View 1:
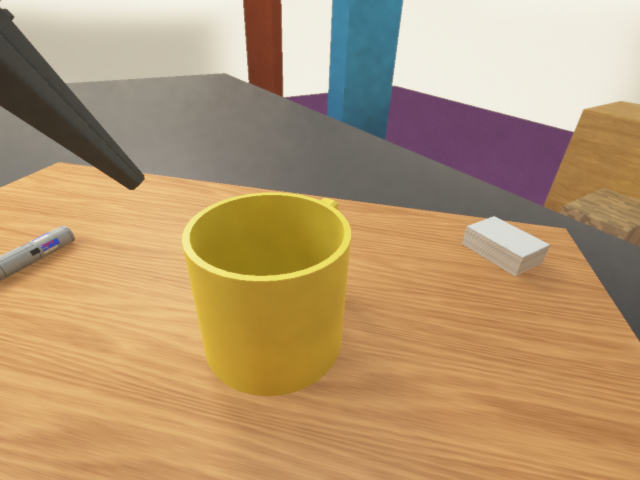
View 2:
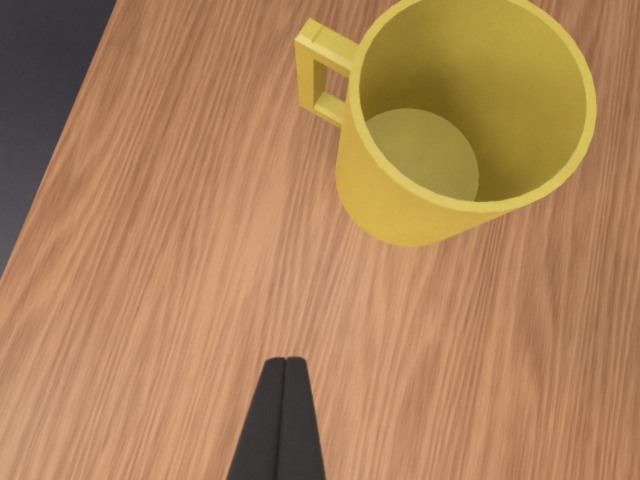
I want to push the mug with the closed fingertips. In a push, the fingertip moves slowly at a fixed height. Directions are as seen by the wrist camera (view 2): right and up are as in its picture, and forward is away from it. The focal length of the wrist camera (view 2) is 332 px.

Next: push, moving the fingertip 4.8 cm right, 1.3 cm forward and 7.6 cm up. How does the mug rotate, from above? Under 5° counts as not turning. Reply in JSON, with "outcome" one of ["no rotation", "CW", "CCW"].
{"outcome": "no rotation"}
